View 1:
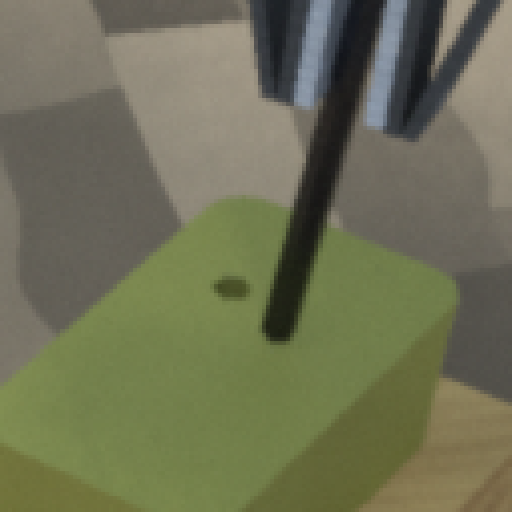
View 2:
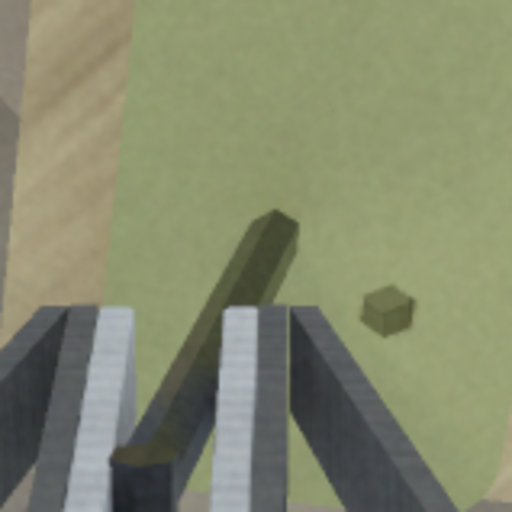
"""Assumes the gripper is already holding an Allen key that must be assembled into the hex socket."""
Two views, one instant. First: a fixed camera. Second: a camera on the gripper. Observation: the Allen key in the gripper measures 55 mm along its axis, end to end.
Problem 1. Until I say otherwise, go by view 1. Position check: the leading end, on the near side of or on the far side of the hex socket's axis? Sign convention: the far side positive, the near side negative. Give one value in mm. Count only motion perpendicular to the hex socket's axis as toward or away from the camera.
-9

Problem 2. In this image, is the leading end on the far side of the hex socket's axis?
No

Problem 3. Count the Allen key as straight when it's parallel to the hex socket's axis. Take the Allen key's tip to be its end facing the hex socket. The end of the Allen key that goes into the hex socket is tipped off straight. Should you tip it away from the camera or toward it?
toward

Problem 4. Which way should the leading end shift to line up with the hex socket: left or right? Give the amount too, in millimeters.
5 mm left

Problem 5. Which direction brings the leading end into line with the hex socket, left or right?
Left

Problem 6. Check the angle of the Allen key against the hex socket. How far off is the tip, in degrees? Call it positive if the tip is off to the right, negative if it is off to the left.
-3°
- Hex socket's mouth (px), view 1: [232, 286]
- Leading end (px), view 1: [277, 332]
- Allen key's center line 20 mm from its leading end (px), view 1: [315, 194]
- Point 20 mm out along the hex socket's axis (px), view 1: [260, 125]
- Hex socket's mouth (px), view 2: [387, 313]
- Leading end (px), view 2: [275, 234]
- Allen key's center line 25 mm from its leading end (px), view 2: [223, 335]
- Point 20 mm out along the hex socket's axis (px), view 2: [394, 445]
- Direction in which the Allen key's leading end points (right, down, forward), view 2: [0.11, -0.25, 0.96]
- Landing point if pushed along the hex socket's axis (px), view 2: [275, 226]
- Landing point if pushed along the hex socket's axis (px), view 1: [275, 342]

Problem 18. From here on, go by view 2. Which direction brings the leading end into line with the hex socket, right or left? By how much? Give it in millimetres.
8 mm right

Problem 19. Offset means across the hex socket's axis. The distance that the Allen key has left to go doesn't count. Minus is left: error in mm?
-8 mm
